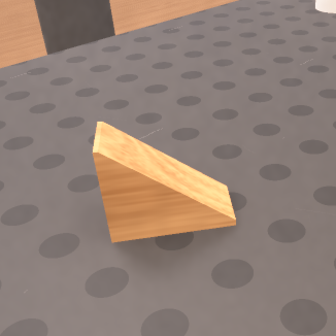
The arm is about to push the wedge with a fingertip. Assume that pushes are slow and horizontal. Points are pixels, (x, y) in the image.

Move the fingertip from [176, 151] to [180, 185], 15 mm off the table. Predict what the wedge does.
It slides, and turns clockwise by about 45° (seen from above).
